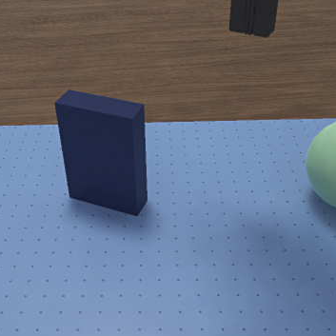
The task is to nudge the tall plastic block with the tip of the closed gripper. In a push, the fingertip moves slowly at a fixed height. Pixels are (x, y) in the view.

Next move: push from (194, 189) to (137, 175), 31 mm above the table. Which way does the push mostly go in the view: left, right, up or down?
left

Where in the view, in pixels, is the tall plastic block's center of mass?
(103, 154)

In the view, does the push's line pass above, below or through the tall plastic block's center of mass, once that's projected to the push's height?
Through it

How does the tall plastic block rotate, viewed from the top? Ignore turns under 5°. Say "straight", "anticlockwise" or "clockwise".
straight
